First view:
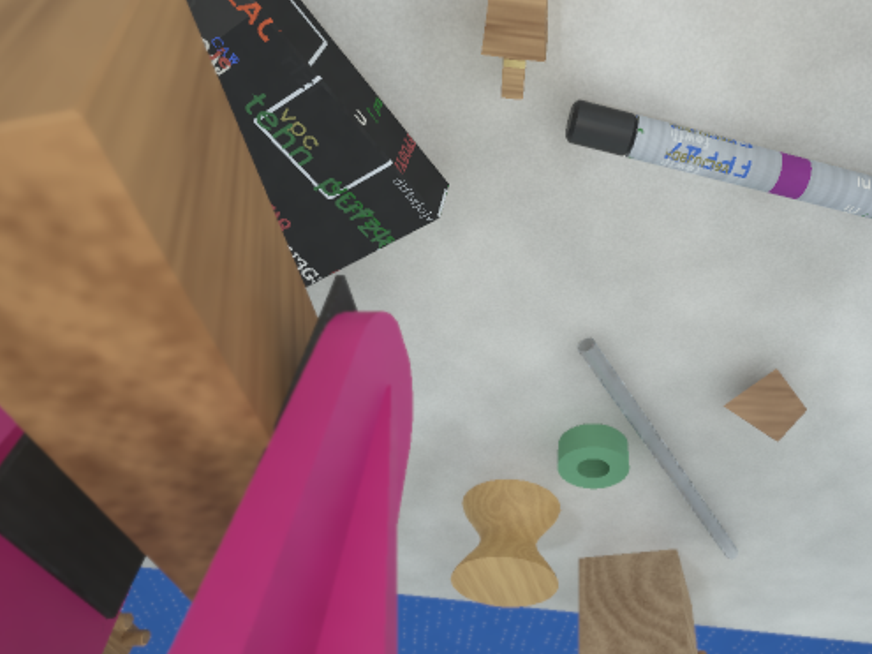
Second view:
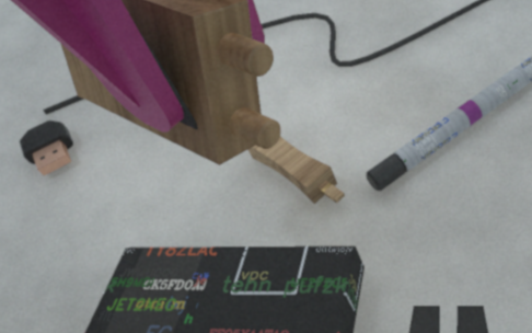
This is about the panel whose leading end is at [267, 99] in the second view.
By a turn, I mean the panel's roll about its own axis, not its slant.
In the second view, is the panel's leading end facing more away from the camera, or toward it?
toward
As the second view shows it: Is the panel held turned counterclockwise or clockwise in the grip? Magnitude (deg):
19 deg clockwise
